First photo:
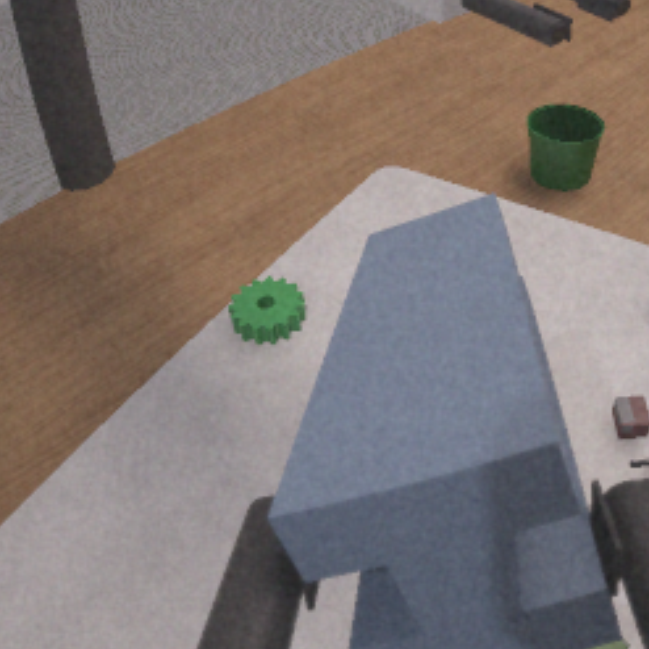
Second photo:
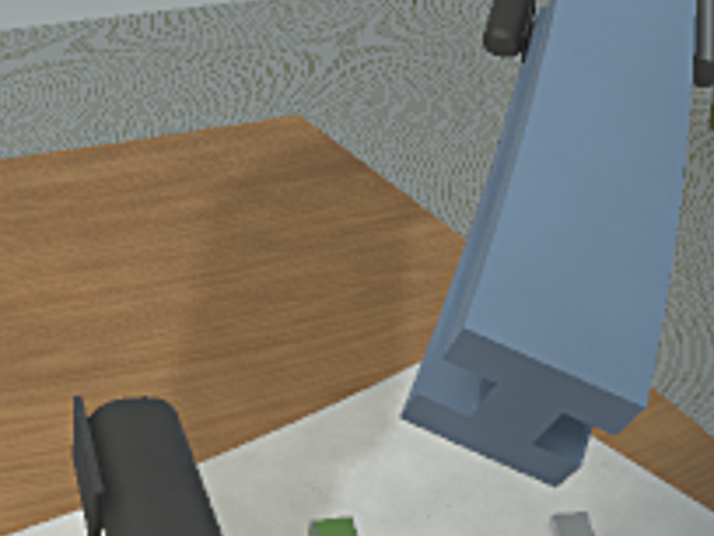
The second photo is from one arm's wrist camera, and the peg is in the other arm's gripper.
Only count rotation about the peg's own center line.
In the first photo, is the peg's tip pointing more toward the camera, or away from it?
away
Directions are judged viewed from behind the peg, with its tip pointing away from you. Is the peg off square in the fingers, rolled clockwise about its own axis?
no
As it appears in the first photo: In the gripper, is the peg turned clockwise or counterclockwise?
counterclockwise
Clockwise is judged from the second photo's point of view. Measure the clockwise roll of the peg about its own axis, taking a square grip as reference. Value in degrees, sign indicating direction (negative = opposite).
+17
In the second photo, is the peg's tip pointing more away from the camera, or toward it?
toward
